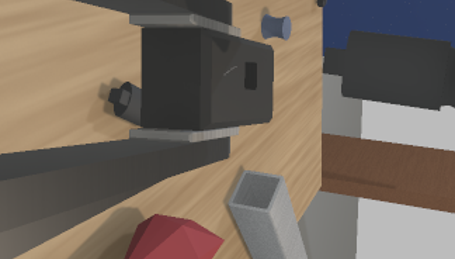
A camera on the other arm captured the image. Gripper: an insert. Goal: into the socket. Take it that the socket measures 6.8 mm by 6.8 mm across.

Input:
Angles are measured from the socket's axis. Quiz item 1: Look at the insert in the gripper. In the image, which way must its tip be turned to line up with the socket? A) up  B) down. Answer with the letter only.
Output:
B

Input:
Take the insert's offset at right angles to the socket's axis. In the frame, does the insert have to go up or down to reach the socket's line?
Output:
It has to go down in the frame.

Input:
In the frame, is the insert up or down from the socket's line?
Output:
It's up from the line in the frame.
